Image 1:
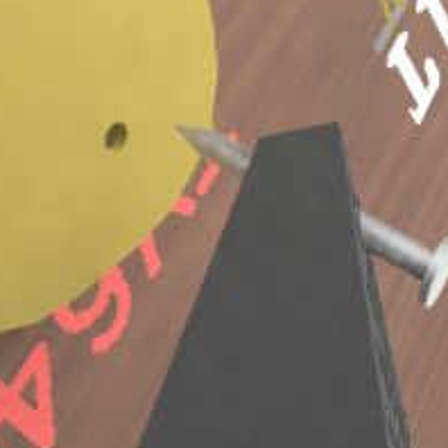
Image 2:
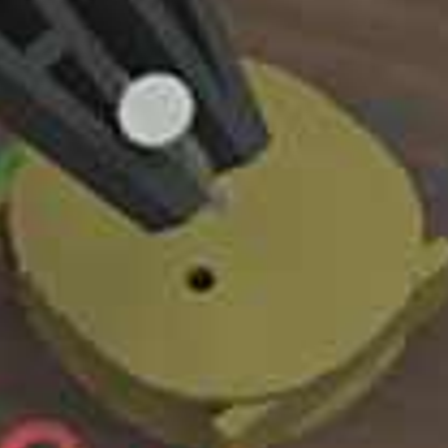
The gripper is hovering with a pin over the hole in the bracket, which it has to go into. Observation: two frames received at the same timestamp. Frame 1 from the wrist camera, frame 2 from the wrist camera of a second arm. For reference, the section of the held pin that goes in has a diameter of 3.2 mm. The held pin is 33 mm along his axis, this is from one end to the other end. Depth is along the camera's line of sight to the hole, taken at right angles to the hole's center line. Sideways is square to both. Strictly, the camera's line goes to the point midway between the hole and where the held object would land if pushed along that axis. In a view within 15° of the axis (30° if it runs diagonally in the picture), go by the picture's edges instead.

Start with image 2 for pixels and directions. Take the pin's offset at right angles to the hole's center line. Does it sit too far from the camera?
Yes.
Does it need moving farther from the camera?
No.
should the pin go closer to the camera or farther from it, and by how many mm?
closer to the camera, 2.2 mm
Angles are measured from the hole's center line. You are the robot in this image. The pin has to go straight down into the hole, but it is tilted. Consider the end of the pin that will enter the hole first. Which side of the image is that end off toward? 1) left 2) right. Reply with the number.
2
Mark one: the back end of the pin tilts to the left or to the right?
left
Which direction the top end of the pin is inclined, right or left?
It is inclined to the left.
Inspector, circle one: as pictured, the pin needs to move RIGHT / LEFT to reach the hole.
Left
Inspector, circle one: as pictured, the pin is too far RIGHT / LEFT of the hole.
Right
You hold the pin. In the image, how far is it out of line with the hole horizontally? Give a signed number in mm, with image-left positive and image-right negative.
-2.8 mm
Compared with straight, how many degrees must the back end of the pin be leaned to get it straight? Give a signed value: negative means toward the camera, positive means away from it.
+18°
